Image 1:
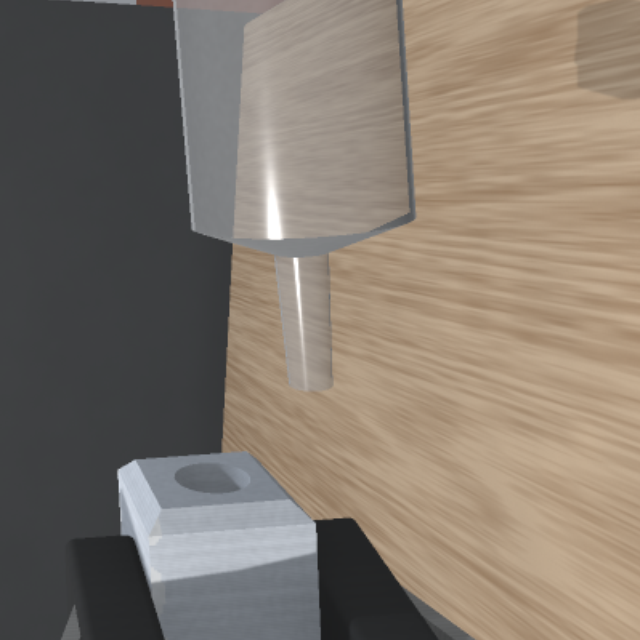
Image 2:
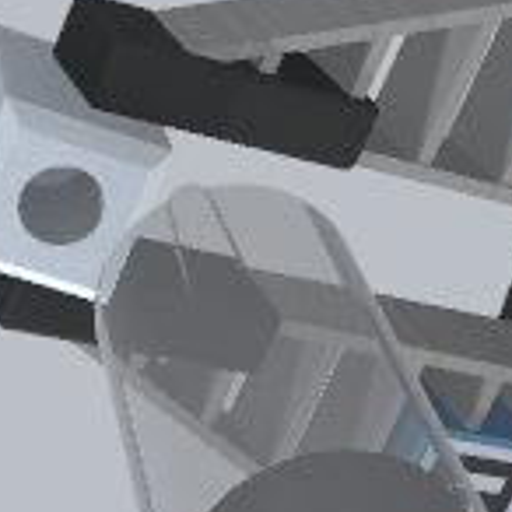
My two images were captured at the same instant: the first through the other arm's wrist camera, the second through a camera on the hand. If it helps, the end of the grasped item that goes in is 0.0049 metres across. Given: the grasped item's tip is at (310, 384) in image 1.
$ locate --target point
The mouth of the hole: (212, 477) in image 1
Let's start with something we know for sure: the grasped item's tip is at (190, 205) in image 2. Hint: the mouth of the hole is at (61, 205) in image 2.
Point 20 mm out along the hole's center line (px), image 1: (202, 288)
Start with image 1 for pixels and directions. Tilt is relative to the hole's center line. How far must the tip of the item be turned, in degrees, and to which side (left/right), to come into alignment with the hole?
1.7 degrees, left
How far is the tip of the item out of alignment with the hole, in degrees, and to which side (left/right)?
1.7 degrees, right
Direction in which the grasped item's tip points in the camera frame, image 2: [-0.07, -0.35, 0.93]
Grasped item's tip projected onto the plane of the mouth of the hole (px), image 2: (167, 150)
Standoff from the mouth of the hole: 11.4 mm
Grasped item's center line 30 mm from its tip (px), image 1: (287, 71)
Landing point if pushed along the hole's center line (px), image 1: (315, 500)
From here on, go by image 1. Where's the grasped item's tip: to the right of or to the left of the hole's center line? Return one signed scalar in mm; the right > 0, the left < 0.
9.8
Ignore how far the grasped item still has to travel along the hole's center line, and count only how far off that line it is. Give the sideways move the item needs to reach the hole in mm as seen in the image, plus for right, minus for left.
-9.8 mm
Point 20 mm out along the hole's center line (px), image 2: (88, 314)
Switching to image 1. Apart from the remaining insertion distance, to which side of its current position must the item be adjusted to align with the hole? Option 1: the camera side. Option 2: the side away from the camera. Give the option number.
2
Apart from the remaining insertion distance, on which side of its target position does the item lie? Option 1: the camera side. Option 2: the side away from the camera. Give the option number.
1
